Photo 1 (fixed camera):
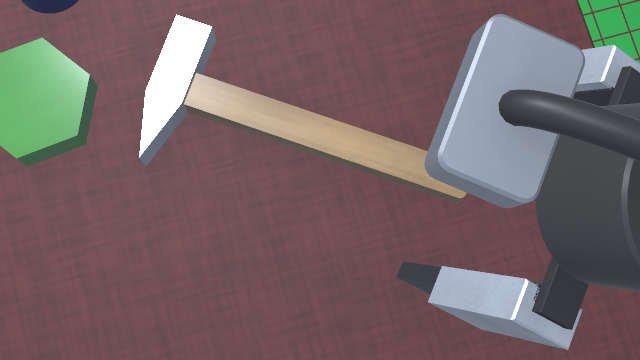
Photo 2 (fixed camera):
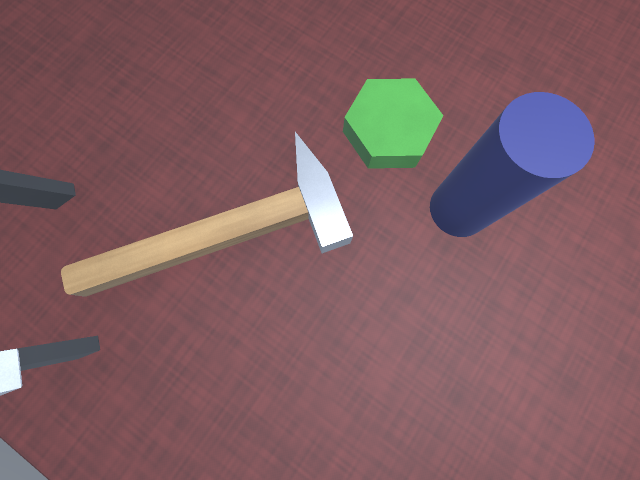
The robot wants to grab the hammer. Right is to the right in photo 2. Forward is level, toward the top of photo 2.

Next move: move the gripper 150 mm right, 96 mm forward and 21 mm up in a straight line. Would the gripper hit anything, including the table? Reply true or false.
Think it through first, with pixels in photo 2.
Path of the gripper's tip: [76, 268] to [308, 119]
Height above the table: 13 mm to 34 mm
Nothing is in the way.
Answer: false
